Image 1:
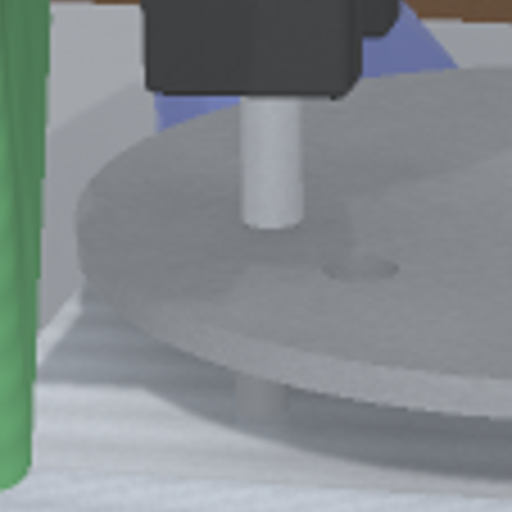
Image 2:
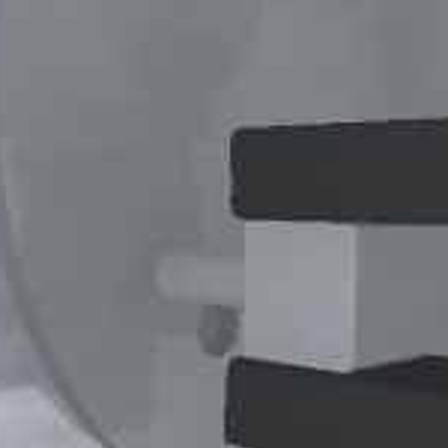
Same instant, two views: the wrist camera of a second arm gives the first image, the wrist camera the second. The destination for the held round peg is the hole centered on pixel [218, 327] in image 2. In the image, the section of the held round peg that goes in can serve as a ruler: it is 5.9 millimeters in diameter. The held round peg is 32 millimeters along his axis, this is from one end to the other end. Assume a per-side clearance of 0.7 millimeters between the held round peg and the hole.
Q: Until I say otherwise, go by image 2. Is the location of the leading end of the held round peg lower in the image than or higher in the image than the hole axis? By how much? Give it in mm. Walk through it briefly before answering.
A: Leading end at [169, 273], hole at [218, 327]
Gap along the axis ≈ 1.3 mm
Pushed straight in, it lands at [162, 272]
Its miss has a component of 47.3 px up in the image
Scale that way ≈ 8.4 px/mm
Offset = 47.3 / 8.4 = 5.6 mm
Answer: Higher, 5.6 mm

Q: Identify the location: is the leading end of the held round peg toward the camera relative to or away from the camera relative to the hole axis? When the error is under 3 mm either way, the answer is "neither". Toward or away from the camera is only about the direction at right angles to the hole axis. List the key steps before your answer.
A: Image 2: leading end at [169, 273], hole at [218, 327]
Image 1: leading end at [273, 229], hole at [360, 269]
Let g be the gap along the axis, d the offset away from image 2's camera, and s the offset downward in image 2
s ≈ -5.6 mm
In image 2 it looks -6.6 mm out along the axis: 0.72 g + 0.69 d + 0.02 s = -6.6
In image 1 it looks 4.0 mm out along the axis: 0.95 g - 0.1 d - 0.31 s = 4.0
Solving: g = 1.3 mm, d = -10.7 mm
Answer: Toward

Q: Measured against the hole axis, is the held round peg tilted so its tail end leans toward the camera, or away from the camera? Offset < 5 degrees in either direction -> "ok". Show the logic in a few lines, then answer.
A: Leading end at [169, 273]
30 mm back along its center line: [375, 292]
If it were straight, that would be at [375, 292]
The difference has a component of 0.0 px away from the camera
At about 5.83 px/mm, that's 0.0 / 5.83 = 0.0 mm
Its tail end leans asin(0.0 / 30) = 0° that way
Answer: ok

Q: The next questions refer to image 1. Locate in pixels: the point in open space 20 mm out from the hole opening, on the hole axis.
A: [358, 63]

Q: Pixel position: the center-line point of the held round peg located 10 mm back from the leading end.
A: [270, 130]

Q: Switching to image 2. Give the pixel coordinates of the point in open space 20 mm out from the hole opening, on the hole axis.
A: [344, 344]

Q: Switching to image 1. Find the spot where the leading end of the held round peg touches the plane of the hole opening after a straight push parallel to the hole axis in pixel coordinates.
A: [273, 241]
